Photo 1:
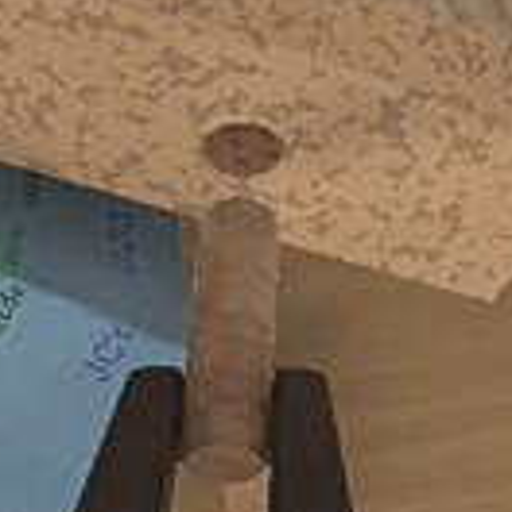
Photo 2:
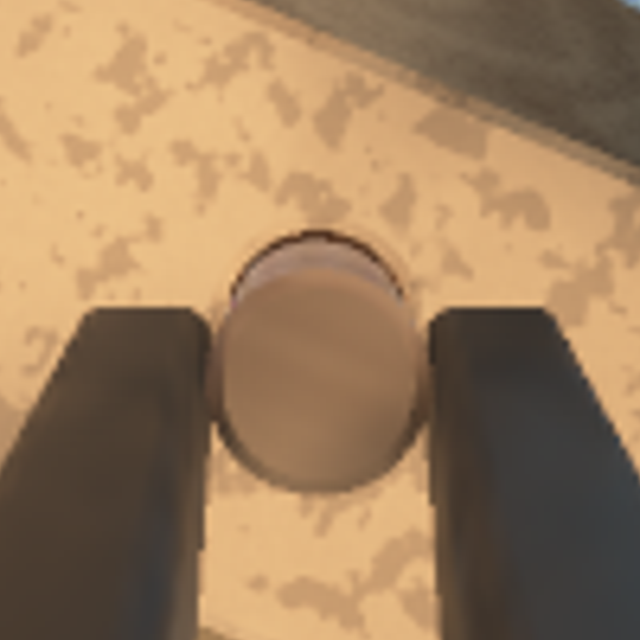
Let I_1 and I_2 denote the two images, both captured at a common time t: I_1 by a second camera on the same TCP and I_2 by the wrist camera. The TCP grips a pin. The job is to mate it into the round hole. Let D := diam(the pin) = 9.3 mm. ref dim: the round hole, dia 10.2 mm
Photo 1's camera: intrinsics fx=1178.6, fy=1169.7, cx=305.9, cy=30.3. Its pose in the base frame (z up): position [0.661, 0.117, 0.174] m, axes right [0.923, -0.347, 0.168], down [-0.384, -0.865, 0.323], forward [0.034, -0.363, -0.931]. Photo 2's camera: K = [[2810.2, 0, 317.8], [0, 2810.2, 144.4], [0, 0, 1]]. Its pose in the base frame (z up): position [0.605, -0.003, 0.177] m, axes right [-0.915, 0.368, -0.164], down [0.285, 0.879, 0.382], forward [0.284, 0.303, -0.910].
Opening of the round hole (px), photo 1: [243, 155]
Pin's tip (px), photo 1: [239, 218]
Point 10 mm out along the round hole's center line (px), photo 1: [239, 216]
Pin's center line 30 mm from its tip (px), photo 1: [224, 449]
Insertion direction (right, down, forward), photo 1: [0.00, -0.66, 0.75]
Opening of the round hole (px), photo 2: [316, 323]
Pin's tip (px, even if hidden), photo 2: [316, 329]
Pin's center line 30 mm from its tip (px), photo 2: [318, 381]
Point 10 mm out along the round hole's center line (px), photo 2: [316, 335]
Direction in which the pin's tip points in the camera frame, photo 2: [0.00, 0.00, 1.00]
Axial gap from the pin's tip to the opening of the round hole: 10.0 mm
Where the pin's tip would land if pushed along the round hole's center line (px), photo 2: [316, 317]
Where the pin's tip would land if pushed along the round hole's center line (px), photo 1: [243, 156]

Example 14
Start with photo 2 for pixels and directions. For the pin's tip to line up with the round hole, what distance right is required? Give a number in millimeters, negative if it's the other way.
0.0

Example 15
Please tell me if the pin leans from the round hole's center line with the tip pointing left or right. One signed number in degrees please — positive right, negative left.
0
